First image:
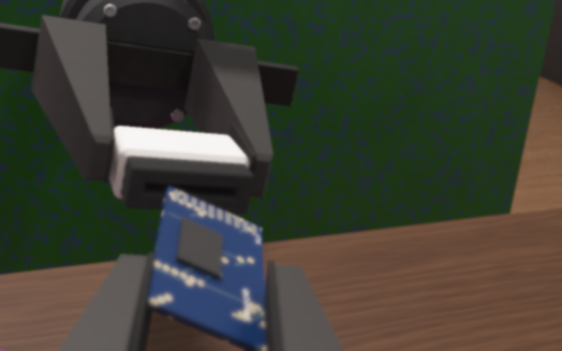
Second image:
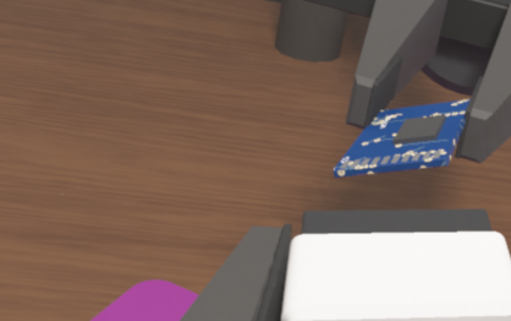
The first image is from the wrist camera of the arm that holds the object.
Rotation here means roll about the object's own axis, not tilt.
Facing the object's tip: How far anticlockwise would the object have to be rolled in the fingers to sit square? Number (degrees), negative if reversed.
-23.6
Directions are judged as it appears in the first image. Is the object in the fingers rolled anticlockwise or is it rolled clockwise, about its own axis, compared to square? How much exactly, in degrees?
Clockwise, 23.6°
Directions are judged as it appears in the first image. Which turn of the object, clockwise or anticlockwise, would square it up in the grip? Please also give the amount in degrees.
Anticlockwise, 23.6°
